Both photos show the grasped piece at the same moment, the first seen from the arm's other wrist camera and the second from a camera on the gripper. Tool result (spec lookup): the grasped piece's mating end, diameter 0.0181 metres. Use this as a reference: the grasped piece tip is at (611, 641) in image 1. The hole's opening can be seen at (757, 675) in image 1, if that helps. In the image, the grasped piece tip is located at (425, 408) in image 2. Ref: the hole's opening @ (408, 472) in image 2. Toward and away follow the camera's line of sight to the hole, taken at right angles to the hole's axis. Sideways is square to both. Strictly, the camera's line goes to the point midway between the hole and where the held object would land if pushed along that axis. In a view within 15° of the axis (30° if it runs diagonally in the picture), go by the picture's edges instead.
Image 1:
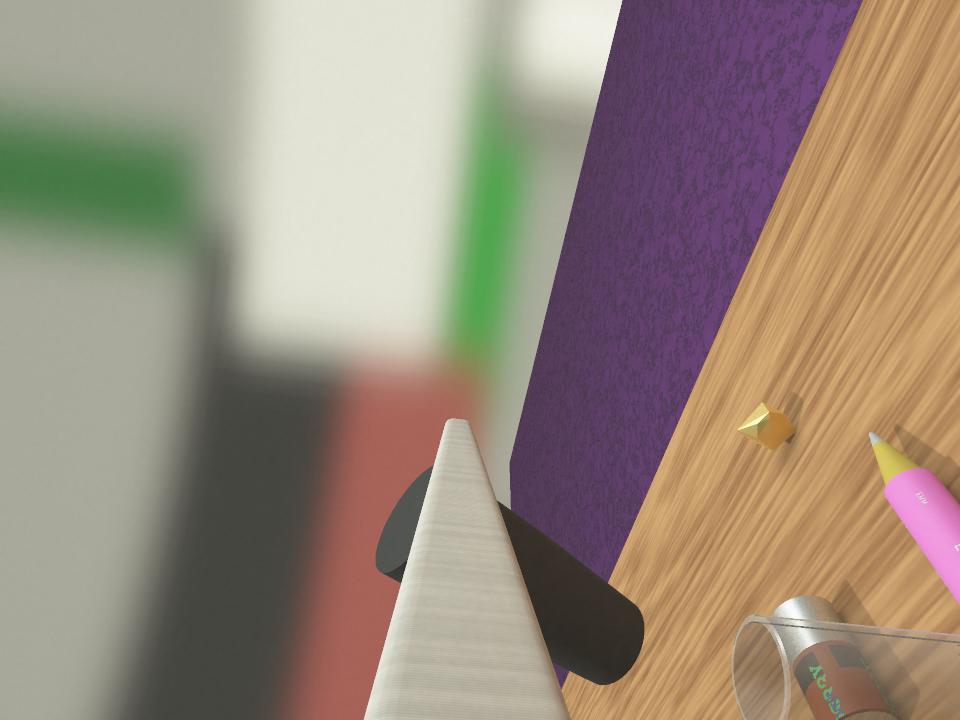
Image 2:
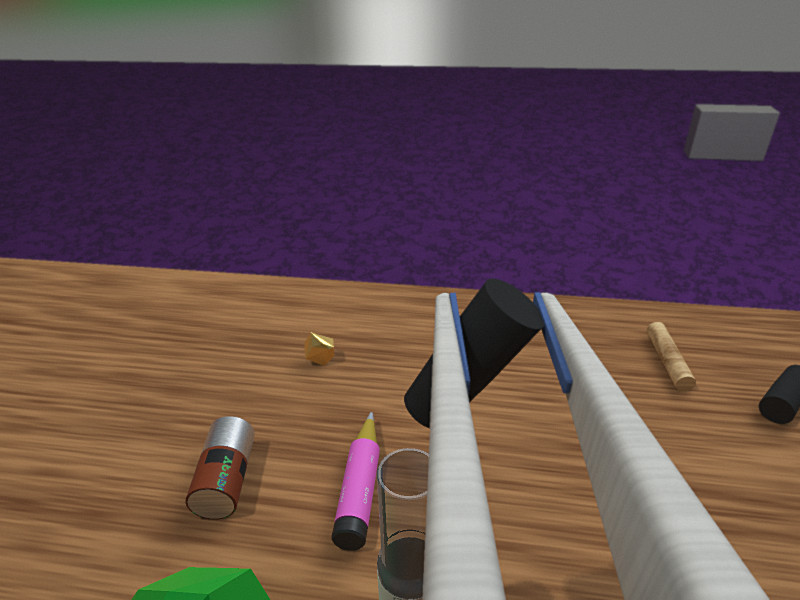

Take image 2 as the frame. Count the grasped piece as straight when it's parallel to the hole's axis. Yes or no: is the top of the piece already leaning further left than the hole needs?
no
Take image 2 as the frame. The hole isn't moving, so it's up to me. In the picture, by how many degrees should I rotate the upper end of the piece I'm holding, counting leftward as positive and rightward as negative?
32°
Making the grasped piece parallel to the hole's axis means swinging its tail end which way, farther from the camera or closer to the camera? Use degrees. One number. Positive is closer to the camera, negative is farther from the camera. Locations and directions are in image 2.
2
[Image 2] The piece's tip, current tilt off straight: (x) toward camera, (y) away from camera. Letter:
x
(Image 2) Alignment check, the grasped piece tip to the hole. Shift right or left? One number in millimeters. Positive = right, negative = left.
-5.3
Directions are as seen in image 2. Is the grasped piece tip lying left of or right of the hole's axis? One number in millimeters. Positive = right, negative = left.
5.3
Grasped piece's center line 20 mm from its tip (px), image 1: (527, 588)
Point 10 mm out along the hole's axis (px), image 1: (704, 670)
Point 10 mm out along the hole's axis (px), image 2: (408, 451)
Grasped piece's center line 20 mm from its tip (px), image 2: (463, 364)
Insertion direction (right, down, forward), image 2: [0.02, 0.83, 0.56]
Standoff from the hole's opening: 28.6 mm
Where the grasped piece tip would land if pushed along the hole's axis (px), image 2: (424, 471)
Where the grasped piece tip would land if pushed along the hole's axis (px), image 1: (766, 655)
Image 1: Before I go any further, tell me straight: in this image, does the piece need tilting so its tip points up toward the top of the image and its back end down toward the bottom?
Yes
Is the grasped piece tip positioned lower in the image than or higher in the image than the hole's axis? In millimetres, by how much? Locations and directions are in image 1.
3.4 mm higher
